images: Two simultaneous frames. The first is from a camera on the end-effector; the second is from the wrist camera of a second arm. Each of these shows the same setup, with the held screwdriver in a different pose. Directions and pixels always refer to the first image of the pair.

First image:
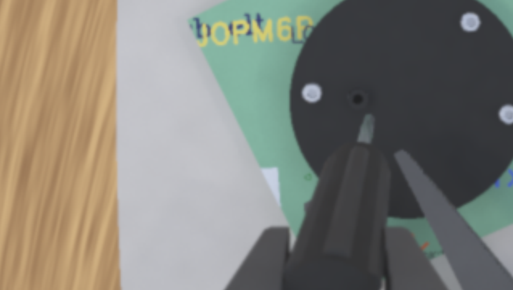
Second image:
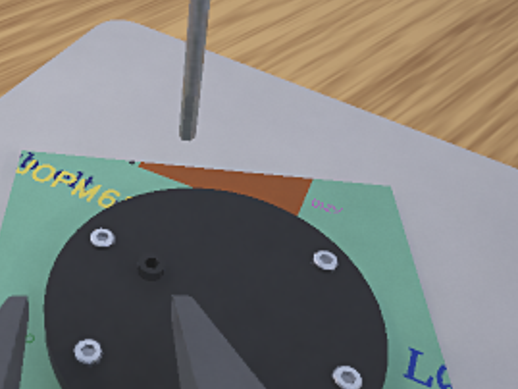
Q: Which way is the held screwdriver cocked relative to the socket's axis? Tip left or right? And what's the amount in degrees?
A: right, 5°

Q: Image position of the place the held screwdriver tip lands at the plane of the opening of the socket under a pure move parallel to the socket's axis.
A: x=364, y=96

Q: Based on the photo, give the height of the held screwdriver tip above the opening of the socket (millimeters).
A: 38.7 mm

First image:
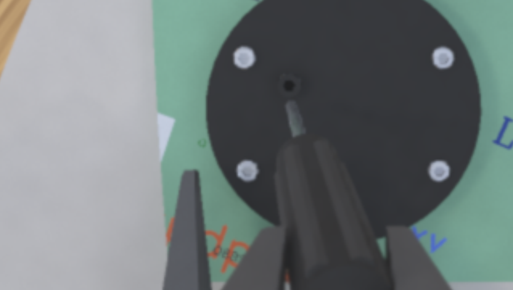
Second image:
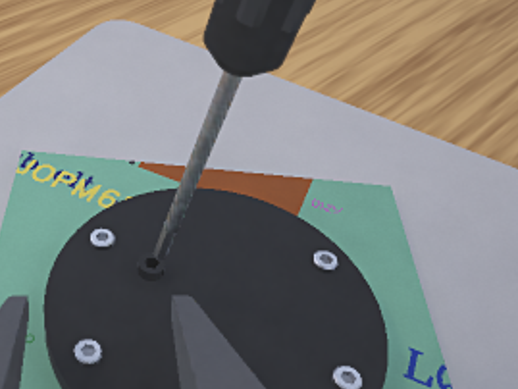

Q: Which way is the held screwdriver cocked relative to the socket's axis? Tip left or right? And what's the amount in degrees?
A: left, 7°

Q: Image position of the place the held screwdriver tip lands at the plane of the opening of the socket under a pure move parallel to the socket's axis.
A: x=292, y=99

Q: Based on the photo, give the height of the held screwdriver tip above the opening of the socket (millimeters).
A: 7.9 mm

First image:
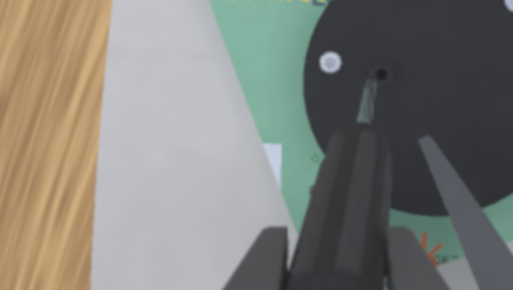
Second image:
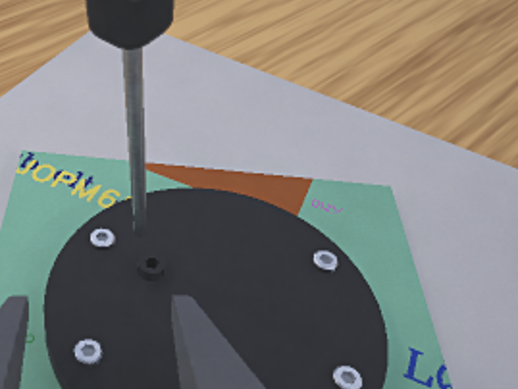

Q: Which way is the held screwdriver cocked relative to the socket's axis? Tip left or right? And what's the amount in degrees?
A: right, 5°

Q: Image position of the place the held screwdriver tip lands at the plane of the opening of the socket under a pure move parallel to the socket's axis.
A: x=369, y=78

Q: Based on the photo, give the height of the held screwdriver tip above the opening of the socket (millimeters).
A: 10.4 mm
